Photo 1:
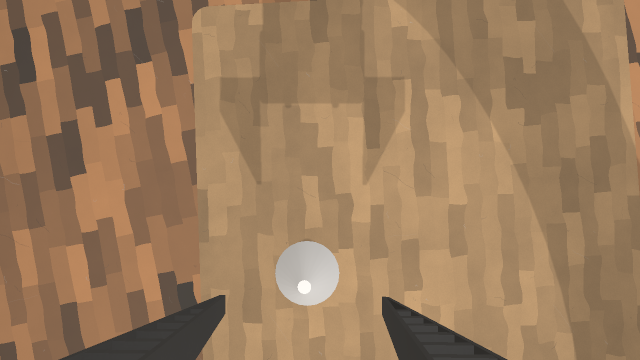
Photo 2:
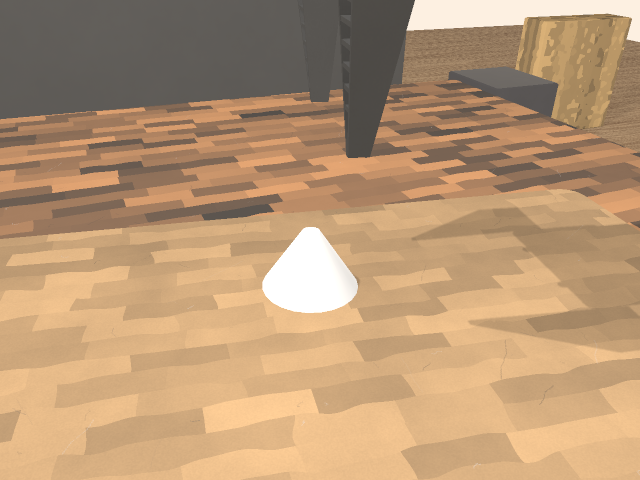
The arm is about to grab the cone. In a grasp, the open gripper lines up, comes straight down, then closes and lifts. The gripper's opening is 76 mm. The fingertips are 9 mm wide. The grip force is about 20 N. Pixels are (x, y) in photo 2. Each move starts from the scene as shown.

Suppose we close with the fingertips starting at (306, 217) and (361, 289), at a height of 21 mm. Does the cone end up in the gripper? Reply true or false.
false

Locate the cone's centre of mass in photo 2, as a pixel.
(310, 268)

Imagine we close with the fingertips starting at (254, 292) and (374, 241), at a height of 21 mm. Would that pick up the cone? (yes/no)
no
